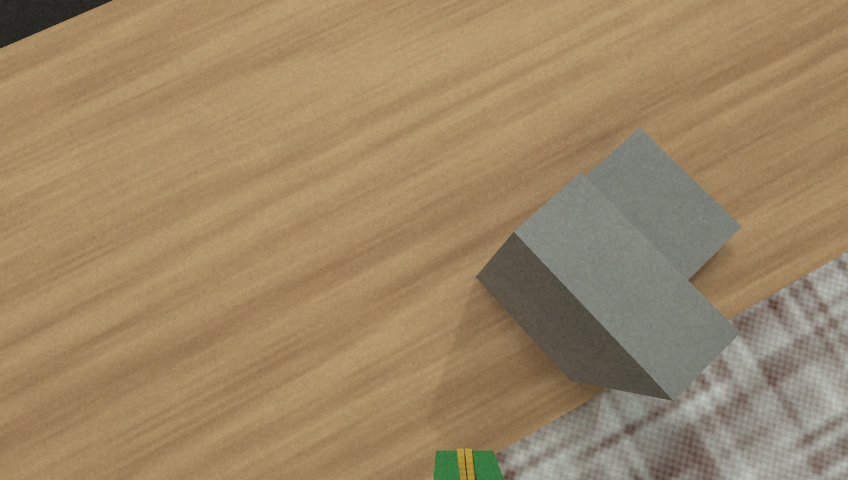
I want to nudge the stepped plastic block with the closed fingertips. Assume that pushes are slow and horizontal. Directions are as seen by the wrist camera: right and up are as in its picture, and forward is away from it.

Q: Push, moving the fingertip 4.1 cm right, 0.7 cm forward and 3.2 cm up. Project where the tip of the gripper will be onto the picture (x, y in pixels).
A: (652, 301)

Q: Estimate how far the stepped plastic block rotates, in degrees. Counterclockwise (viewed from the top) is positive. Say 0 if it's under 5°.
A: 14

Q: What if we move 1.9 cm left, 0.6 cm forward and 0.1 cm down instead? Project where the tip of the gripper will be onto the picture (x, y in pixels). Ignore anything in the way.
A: (370, 458)

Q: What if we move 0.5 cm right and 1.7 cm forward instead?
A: (479, 433)

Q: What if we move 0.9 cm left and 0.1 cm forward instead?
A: (419, 463)
